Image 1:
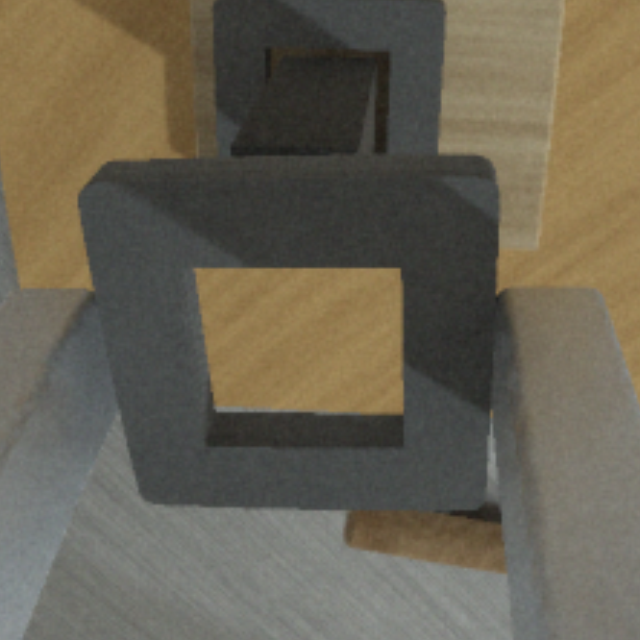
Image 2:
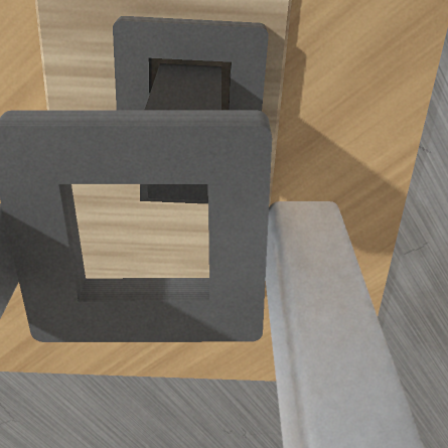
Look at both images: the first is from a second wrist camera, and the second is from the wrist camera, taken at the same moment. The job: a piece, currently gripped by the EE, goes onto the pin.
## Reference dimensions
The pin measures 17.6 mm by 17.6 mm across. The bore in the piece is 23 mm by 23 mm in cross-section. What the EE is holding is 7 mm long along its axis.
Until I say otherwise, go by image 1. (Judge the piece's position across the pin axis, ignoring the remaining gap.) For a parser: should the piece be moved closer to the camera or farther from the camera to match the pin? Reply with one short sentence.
It should be moved closer to the camera.
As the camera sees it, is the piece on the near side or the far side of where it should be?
the far side
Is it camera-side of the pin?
No.
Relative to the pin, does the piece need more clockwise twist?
Yes.
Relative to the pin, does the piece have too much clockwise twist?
No.
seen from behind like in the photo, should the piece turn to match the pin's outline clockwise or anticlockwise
clockwise
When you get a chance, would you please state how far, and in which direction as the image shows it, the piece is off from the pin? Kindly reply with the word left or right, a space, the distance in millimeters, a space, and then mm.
right 4.9 mm
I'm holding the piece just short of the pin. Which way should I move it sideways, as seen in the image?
Left.
